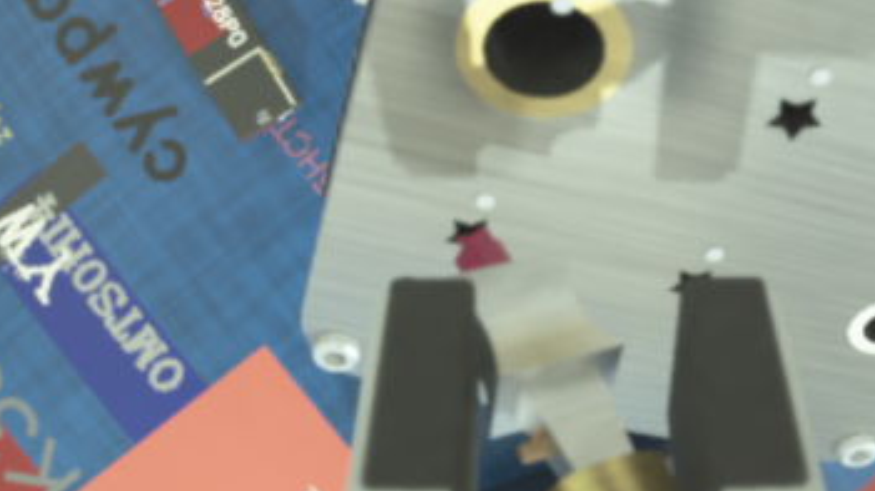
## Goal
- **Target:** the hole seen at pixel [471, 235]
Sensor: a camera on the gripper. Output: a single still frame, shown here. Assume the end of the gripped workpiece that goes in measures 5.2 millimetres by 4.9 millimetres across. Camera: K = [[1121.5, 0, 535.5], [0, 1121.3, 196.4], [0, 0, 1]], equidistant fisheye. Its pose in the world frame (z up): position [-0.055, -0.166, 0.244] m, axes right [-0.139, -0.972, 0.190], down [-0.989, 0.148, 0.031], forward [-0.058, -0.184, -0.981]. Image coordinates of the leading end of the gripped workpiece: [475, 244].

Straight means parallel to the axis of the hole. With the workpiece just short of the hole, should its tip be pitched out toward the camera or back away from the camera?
Out toward the camera
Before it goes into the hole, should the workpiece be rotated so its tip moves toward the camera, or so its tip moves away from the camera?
It should be rotated so its tip moves toward the camera.
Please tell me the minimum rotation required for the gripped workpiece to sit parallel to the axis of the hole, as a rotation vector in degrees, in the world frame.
[-18, -1, -16]
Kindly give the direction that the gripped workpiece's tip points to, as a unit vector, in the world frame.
[0.64, 0.17, -0.74]
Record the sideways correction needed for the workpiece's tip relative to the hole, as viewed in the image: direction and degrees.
Right, 24°
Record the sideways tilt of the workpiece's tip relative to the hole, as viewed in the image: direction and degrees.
Left, 24°
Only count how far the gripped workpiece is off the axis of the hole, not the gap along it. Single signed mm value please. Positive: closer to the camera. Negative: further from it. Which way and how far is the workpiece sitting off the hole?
11.8
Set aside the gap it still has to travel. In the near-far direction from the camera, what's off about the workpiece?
It's too near the camera.
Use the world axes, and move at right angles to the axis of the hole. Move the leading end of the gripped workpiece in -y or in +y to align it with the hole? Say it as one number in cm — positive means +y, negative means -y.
0.12
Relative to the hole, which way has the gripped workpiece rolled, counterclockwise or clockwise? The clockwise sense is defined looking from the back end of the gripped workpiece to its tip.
Counterclockwise
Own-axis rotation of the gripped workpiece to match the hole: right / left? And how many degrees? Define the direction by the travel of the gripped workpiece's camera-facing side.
10 deg right
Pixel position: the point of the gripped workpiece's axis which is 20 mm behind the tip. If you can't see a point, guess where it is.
[557, 393]
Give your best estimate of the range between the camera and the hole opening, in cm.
12.9 cm
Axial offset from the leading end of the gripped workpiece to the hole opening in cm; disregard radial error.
1.25 cm
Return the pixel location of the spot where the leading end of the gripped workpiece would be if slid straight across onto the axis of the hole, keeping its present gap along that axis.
[464, 319]
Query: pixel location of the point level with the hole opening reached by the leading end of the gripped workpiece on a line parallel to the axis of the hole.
[481, 160]
